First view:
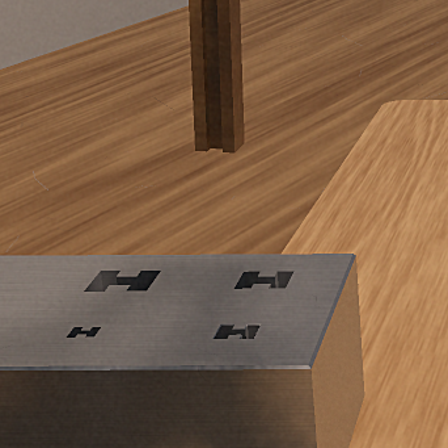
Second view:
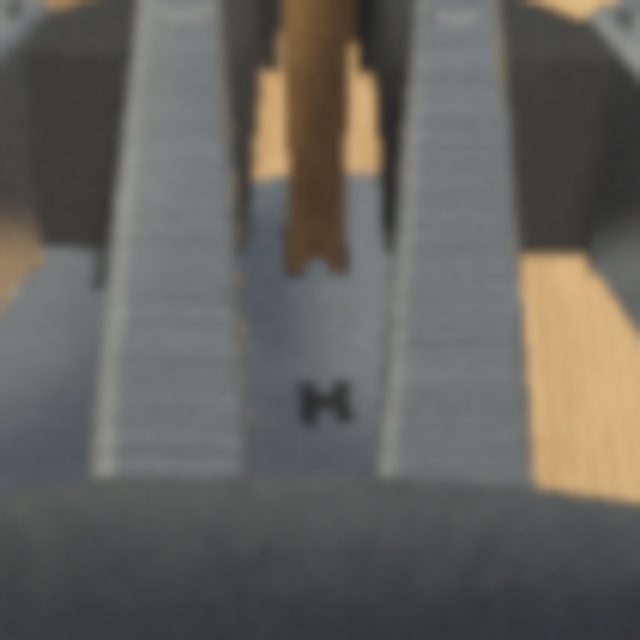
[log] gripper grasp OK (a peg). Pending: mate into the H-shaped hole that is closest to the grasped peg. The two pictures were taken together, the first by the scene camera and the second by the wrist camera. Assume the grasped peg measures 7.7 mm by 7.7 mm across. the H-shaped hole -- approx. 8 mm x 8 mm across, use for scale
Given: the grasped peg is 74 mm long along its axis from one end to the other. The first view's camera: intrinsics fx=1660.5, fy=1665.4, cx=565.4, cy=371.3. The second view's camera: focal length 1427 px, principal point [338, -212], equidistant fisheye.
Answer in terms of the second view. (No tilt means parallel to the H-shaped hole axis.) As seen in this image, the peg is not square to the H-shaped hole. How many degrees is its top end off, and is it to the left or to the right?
2.8 degrees, to the right

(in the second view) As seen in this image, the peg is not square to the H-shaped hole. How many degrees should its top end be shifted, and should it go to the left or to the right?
2.8 degrees, to the left
